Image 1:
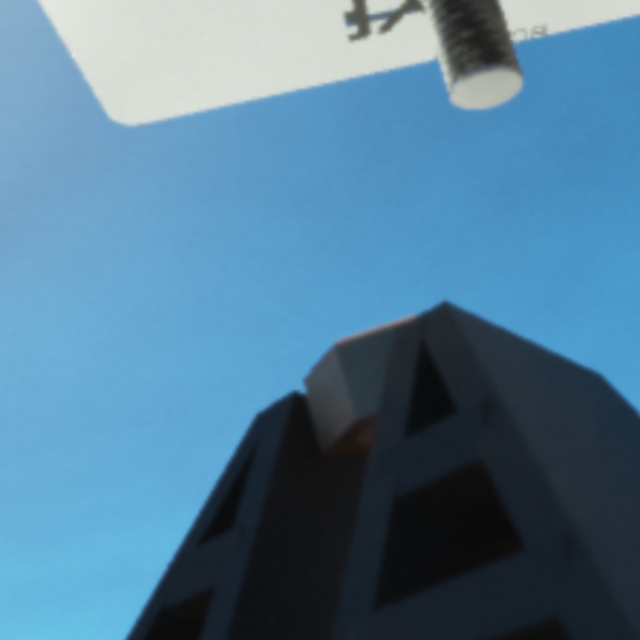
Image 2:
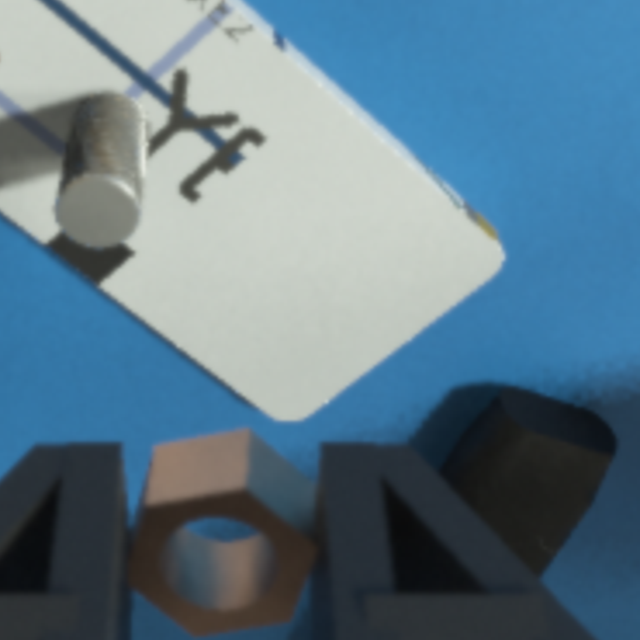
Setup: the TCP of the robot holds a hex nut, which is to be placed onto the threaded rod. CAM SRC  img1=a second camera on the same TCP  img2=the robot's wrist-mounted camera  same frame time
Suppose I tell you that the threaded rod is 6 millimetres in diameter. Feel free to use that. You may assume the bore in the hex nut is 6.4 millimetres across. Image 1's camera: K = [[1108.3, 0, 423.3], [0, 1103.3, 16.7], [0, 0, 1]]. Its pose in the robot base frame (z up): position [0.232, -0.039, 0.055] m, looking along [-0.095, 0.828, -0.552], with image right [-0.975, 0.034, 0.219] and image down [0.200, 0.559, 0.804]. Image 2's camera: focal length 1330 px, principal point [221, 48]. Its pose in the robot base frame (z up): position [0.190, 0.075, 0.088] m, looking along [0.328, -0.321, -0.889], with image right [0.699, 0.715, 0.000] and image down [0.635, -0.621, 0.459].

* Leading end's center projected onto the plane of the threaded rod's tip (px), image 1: [336, 125]
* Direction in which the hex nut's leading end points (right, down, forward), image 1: [-0.31, -0.79, 0.53]
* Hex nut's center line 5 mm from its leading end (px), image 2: [219, 563]
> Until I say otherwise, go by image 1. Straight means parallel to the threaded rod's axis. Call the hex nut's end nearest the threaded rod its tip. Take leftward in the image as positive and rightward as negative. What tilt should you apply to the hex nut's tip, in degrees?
-5.3°
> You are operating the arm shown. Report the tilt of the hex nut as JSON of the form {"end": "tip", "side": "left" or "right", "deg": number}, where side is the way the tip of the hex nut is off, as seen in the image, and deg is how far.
{"end": "tip", "side": "left", "deg": 5.3}
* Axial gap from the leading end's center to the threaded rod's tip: 17 mm
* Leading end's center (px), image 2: [224, 498]
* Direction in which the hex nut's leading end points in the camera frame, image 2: [0.06, -0.39, 0.92]
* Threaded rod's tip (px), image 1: [487, 90]
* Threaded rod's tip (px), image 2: [97, 213]
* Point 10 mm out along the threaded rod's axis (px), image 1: [523, 209]
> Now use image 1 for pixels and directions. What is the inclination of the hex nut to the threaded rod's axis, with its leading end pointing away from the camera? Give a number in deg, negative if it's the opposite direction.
-1.0
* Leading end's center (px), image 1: [382, 348]
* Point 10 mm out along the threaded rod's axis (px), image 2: [84, 308]
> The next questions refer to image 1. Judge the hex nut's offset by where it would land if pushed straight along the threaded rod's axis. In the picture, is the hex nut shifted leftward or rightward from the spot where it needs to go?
It's shifted leftward.
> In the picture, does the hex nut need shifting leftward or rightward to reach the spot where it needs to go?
It needs shifting rightward.
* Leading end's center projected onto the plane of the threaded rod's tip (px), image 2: [224, 310]
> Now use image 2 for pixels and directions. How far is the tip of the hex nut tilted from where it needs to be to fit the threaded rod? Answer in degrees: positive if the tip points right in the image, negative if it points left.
+3.7°
